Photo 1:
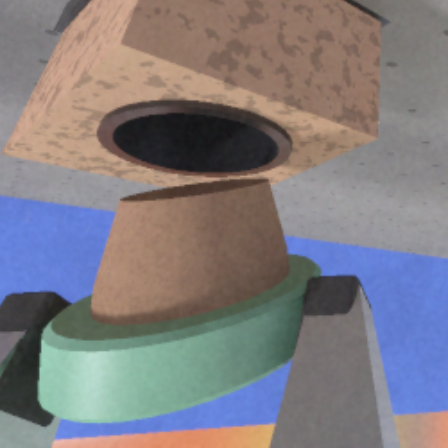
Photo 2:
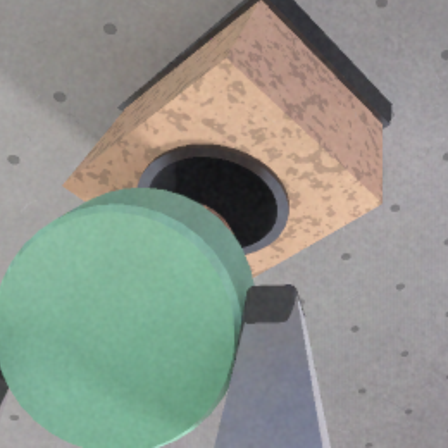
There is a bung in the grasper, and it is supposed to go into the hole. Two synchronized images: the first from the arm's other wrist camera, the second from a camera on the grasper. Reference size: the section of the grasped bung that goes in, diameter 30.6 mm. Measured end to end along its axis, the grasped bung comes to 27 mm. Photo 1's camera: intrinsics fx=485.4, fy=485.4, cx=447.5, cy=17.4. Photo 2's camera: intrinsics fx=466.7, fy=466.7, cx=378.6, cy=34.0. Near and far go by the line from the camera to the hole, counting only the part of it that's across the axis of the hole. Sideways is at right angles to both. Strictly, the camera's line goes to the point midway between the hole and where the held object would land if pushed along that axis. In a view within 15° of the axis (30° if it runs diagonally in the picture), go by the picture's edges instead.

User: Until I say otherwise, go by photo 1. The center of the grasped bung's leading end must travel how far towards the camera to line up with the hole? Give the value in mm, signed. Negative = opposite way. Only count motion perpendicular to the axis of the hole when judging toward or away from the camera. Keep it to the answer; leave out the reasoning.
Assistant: -5.6
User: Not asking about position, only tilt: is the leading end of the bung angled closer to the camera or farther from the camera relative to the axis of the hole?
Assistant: Closer
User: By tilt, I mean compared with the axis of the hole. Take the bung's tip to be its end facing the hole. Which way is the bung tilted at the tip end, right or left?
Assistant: Left
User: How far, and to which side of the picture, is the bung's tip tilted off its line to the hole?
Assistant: 13° to the left
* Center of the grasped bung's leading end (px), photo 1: [198, 188]
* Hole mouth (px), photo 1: [199, 146]
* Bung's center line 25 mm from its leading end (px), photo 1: [197, 337]
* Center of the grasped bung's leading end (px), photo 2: [184, 254]
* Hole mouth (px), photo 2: [213, 206]
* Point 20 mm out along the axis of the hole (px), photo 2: [182, 283]
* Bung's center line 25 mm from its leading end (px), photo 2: [120, 325]
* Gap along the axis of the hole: 10.1 mm
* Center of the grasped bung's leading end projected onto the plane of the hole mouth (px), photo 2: [199, 218]
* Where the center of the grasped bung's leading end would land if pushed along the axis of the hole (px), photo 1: [211, 137]
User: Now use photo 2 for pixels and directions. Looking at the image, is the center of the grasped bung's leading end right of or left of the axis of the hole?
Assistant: Left
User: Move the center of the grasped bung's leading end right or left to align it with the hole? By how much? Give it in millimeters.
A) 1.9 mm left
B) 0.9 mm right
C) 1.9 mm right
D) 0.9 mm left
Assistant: C
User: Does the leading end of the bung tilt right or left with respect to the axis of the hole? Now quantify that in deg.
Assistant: Right, 12 degrees
